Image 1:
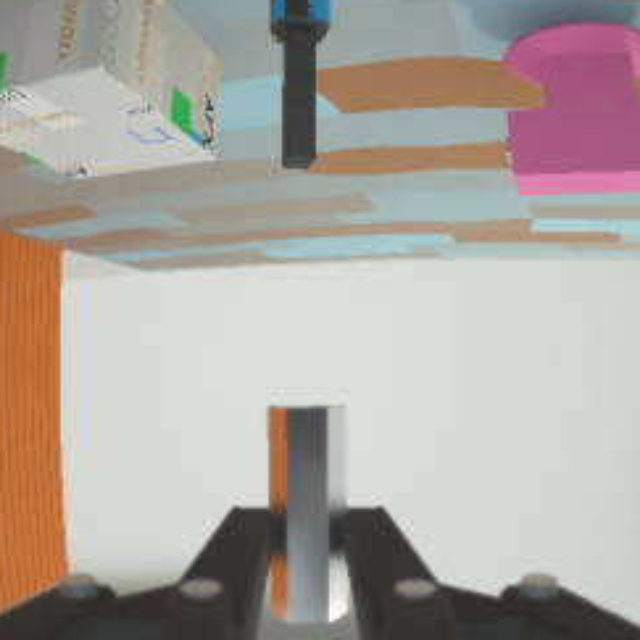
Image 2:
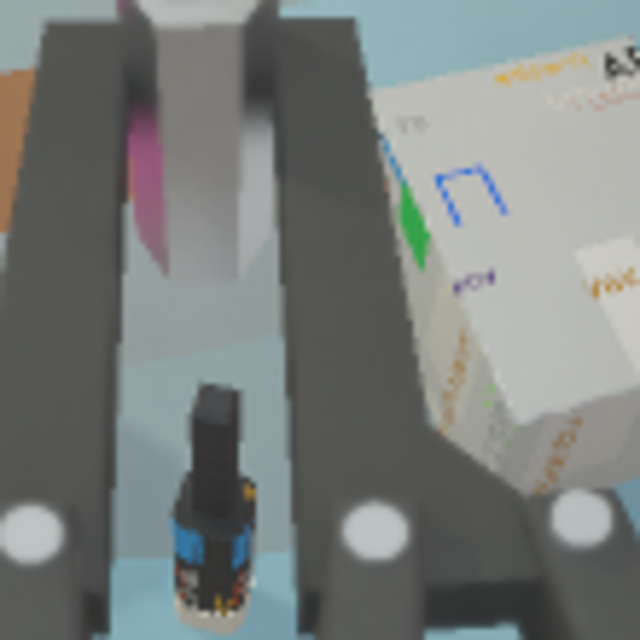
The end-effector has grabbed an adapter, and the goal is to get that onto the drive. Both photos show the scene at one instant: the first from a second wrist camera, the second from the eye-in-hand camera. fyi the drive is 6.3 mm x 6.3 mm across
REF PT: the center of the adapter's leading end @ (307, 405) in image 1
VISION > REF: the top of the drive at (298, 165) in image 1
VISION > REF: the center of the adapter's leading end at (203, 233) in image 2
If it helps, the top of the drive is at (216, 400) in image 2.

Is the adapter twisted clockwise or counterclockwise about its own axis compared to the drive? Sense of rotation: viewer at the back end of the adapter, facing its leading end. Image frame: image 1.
counterclockwise
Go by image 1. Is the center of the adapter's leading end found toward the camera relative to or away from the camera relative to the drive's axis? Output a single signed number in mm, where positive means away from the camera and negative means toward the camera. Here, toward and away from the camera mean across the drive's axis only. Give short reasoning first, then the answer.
Image 1: leading end at (307, 405), drive at (298, 165)
Image 2: leading end at (203, 233), drive at (216, 400)
Let g be the gap along the axis, d the offset away from image 1's camera, and s the offset to the right in image 1
s ≈ 1.7 mm
In image 1 it looks 45.4 mm out along the axis: 0.95 g + 0.32 d = 45.4
In image 2 it looks 19.0 mm out along the axis: 0.51 g + 0.86 d - 0.01 s = 19.0
Solving: g = 50.4 mm, d = -7.8 mm
Final answer: -7.8
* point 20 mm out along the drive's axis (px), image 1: (298, 256)
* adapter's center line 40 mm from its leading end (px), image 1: (308, 604)
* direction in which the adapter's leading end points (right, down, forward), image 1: [-0.01, -1.00, 0.05]
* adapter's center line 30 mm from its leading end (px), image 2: (199, 57)
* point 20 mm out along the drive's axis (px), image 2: (216, 325)
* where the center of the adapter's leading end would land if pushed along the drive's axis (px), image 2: (204, 447)
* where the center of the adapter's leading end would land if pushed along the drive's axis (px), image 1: (307, 153)
